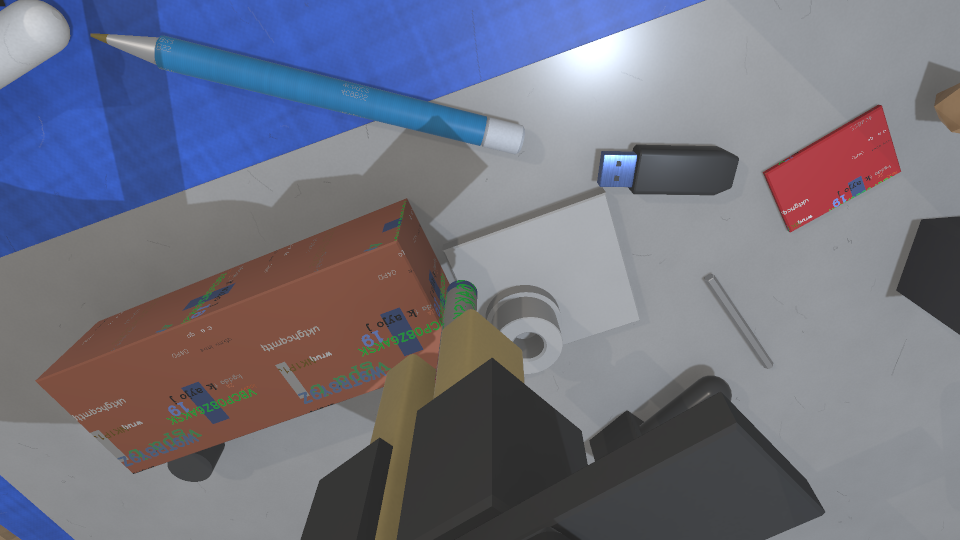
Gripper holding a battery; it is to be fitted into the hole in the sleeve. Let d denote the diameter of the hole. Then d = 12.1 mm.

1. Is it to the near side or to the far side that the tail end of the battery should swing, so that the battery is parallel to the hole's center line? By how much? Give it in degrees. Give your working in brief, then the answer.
Tip at (462, 292)
10 mm back along its center line: (460, 309)
If it were straight, that would be at (462, 308)
The difference has a component of 1.4 px to the far side
At about 2.62 px/mm, that's 1.4 / 2.62 = 0.5 mm
Its tail end leans asin(0.5 / 10) = 3° that way, so its tip points to the near side
=> Near side, 3 degrees
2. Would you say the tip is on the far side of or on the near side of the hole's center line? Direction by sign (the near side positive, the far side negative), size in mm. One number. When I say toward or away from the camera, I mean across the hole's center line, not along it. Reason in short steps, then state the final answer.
Tip at (462, 292), hole at (528, 347)
Gap along the axis ≈ 4.4 mm
Pushed straight in, it lands at (461, 285)
Its miss has a component of 68.6 px to the near side
Scale that way ≈ 2.32 px/mm
Offset = 68.6 / 2.32 = 29.6 mm
=> +29.6
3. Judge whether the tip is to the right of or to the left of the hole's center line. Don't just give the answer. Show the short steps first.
Tip at (462, 292), hole at (528, 347)
Gap along the axis ≈ 4.4 mm
Pushed straight in, it lands at (461, 285)
Its miss has a component of 58.7 px left
Scale that way ≈ 2.78 px/mm
Offset = 58.7 / 2.78 = 21.1 mm
=> Left
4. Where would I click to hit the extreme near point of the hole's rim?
(527, 334)
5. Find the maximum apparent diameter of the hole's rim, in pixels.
32 px
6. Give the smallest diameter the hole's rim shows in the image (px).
26 px
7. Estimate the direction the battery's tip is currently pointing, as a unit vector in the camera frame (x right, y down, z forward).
[0.01, -0.53, 0.85]
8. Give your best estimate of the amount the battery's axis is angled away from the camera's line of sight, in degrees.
34 degrees
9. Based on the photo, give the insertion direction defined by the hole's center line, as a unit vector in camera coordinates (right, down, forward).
[-0.05, -0.48, 0.88]
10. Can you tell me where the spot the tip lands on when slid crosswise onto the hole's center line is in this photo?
(529, 354)
